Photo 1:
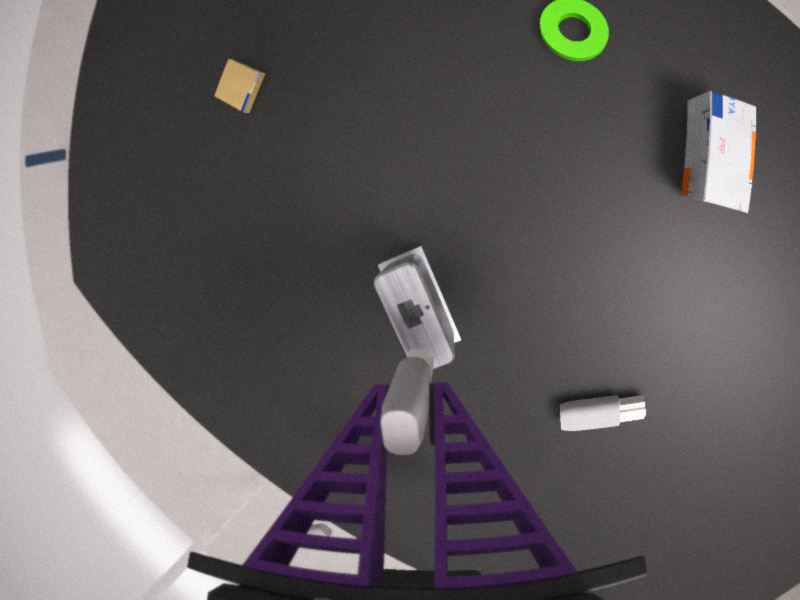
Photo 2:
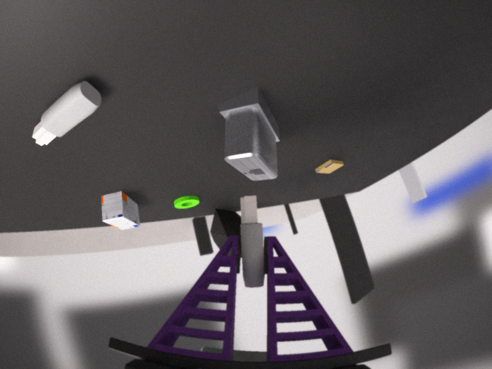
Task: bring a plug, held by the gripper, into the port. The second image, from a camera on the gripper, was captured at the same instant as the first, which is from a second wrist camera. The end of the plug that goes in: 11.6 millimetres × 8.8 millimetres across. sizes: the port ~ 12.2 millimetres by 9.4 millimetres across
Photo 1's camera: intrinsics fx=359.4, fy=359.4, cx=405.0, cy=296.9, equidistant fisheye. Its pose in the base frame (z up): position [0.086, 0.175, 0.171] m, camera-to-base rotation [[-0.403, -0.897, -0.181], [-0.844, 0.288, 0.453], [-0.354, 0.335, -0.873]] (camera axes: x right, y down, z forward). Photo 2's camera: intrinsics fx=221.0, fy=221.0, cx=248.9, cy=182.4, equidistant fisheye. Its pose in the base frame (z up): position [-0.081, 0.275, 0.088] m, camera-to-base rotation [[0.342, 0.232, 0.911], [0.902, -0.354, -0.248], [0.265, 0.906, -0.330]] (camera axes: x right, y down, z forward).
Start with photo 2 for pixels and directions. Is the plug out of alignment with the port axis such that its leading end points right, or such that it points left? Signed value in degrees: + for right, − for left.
-2
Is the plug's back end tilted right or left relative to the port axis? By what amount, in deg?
right, 2°
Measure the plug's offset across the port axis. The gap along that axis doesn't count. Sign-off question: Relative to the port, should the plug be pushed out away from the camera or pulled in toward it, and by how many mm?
Out away from the camera, 14 mm
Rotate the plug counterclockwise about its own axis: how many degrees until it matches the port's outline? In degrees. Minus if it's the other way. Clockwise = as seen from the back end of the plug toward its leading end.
19
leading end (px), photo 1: (419, 362)
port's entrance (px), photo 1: (409, 314)
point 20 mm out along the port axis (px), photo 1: (404, 329)
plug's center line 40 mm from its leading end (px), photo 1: (404, 416)
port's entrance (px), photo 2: (257, 171)
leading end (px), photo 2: (250, 197)
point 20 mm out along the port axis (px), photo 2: (258, 202)
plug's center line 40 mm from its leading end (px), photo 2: (253, 268)
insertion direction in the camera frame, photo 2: [-0.01, -0.97, 0.25]
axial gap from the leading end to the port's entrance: 20 mm
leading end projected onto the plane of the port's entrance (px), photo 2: (249, 164)
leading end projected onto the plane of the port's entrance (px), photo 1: (422, 344)
